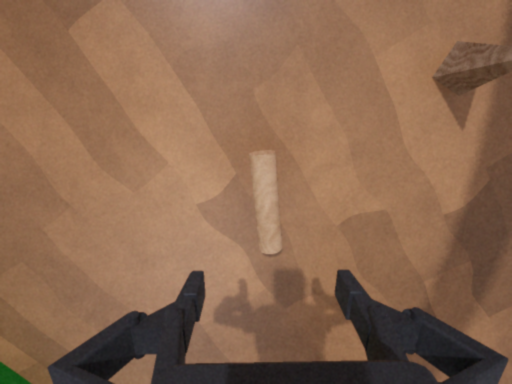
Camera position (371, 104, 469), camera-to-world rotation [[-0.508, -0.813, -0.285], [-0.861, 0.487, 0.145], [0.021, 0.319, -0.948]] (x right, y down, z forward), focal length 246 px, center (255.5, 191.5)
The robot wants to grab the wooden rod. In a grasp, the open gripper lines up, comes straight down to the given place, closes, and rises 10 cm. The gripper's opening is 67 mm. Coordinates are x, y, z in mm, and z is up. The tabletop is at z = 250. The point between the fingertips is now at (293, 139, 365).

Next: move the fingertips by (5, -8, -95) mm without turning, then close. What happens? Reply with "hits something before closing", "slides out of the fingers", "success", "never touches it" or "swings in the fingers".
slides out of the fingers

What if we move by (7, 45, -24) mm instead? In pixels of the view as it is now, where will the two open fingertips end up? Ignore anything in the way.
(145, 280) and (252, 279)

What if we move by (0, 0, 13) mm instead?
(200, 301) and (344, 299)

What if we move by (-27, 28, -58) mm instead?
(207, 273) and (293, 272)

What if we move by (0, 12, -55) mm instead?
(204, 240) and (296, 239)

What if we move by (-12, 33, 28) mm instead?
(146, 378) and (299, 375)

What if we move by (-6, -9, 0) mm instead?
(226, 284) and (356, 282)

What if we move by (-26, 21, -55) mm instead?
(214, 271) and (301, 270)

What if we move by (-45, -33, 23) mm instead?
(312, 355) and (457, 352)
